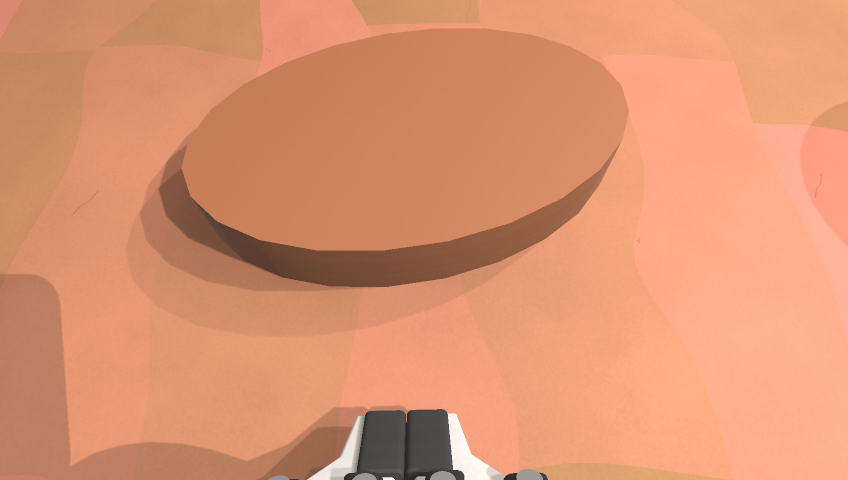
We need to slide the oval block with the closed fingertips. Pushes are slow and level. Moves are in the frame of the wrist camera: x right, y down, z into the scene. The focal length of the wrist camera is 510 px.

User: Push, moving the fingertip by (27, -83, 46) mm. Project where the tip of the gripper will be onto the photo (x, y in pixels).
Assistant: (498, 114)

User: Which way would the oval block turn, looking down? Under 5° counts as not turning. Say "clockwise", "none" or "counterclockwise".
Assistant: counterclockwise

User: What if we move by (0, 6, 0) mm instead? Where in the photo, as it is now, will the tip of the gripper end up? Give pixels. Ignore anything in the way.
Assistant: (407, 463)

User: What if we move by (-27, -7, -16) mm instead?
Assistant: (264, 428)

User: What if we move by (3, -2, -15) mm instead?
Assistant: (421, 456)
